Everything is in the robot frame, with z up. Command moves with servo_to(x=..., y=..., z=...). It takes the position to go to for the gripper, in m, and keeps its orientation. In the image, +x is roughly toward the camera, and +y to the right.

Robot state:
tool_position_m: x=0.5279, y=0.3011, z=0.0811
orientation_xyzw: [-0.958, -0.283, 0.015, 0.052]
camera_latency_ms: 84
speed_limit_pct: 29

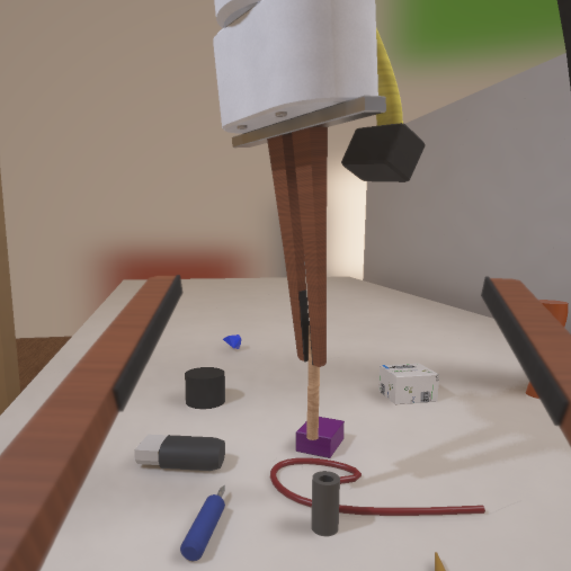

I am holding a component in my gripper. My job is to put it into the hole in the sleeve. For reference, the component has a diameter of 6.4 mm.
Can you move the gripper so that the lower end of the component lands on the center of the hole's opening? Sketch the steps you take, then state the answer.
Now at x=0.5279, y=0.3011, z=0.0811
Move by x=0.0267, y=0.0050, z=-0.0094
x: 0.5279 + 0.0267 = 0.5546
y: 0.3011 + 0.0050 = 0.3061
z: 0.0811 - 0.0094 = 0.0717
=> servo_to(x=0.5546, y=0.3061, z=0.0717)
